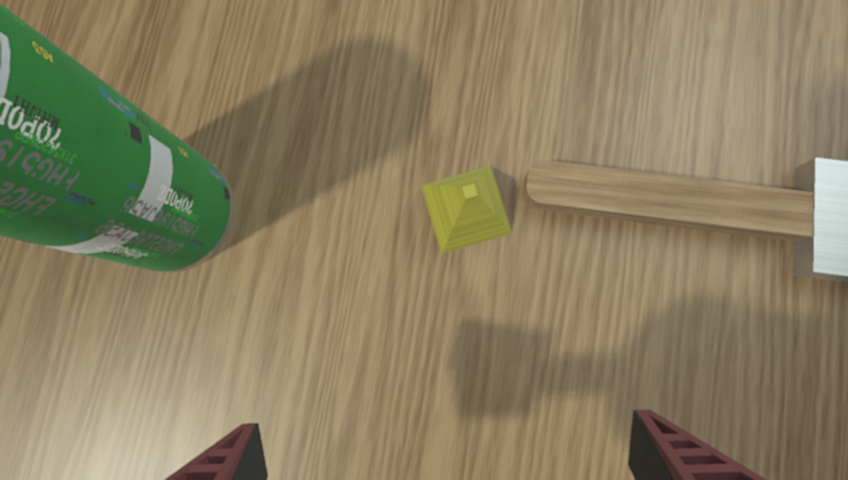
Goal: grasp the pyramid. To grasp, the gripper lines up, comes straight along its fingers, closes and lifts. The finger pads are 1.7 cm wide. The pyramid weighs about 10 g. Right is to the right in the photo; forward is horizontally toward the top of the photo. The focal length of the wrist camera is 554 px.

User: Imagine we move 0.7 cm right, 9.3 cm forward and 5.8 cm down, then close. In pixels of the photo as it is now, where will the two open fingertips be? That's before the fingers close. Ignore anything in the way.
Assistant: (342, 165) and (582, 154)

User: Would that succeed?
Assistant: No

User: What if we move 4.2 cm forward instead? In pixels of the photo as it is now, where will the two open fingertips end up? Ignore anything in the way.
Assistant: (271, 282) and (619, 268)

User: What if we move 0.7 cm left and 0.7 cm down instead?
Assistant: (247, 444) and (596, 432)
